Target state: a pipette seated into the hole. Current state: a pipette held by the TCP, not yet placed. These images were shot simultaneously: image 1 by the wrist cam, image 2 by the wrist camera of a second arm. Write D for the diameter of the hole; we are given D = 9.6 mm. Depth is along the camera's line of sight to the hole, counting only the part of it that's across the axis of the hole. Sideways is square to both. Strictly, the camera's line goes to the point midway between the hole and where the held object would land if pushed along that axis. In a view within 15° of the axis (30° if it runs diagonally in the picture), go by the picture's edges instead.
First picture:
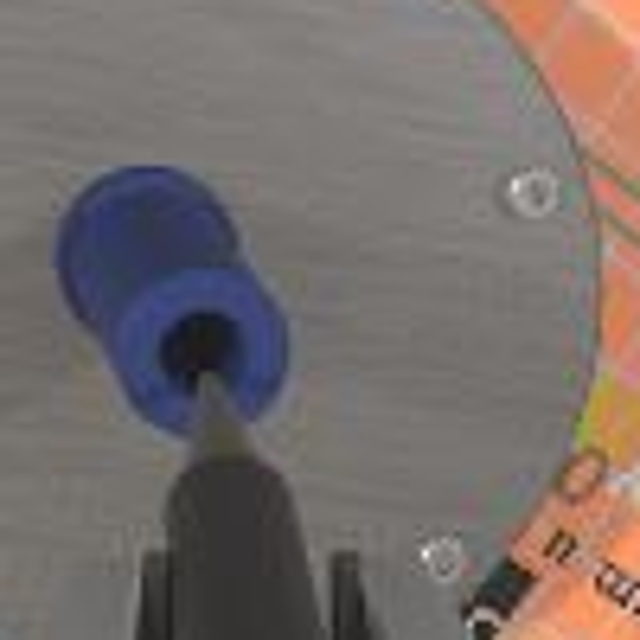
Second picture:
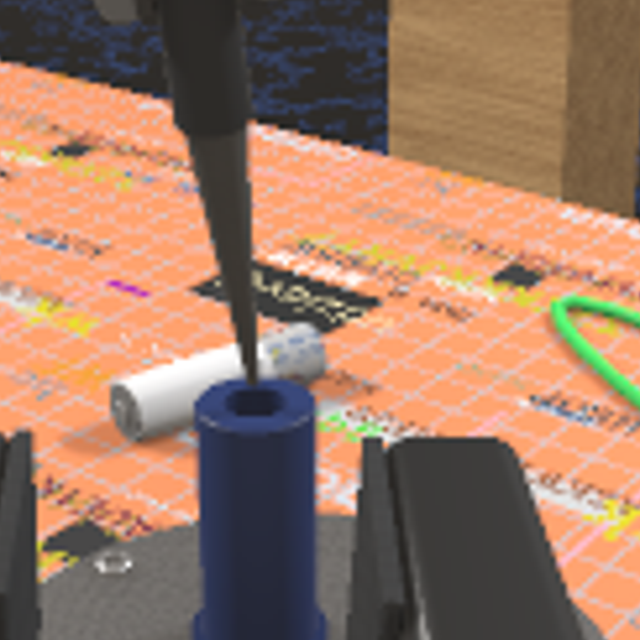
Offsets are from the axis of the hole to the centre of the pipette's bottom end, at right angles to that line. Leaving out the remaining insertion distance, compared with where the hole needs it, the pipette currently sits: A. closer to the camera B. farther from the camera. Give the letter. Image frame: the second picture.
A
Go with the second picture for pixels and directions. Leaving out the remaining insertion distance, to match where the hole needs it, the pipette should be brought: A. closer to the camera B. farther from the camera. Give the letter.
B
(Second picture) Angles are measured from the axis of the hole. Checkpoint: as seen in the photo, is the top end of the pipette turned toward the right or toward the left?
left
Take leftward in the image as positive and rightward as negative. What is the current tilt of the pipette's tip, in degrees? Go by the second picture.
-7°
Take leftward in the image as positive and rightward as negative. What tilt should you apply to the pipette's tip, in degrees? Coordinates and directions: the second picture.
7°
